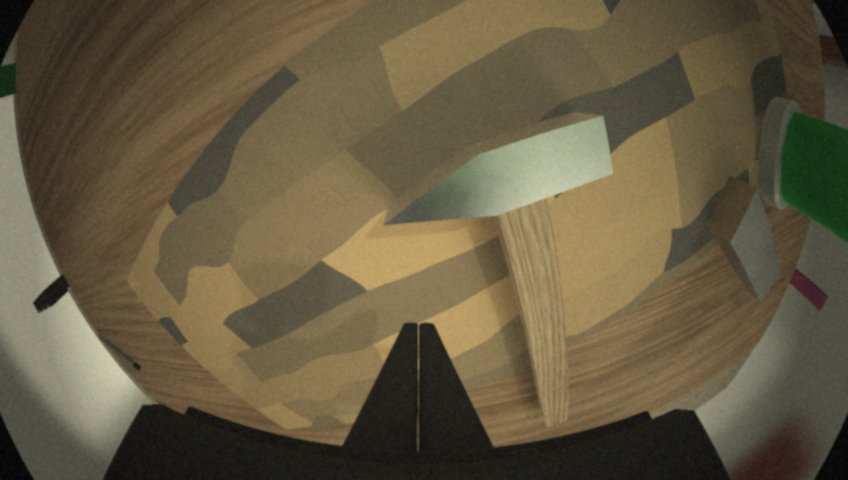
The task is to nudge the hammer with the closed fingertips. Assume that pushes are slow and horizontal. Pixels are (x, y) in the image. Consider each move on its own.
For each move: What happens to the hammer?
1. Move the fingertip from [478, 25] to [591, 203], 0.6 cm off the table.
It slides, and turns clockwise by about 45° (seen from above).
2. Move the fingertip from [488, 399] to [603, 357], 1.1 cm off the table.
It slides, and turns counterclockwise by about 25° (seen from above).
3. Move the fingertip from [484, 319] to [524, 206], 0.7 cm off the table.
It slides, and turns counterclockwise by about 25° (seen from above).
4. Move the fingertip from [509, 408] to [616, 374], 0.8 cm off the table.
It slides, and turns counterclockwise by about 25° (seen from above).
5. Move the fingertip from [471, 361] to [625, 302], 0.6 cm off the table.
It slides, and turns counterclockwise by about 40° (seen from above).
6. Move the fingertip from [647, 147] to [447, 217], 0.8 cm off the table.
It slides, and turns counterclockwise by about 25° (seen from above).
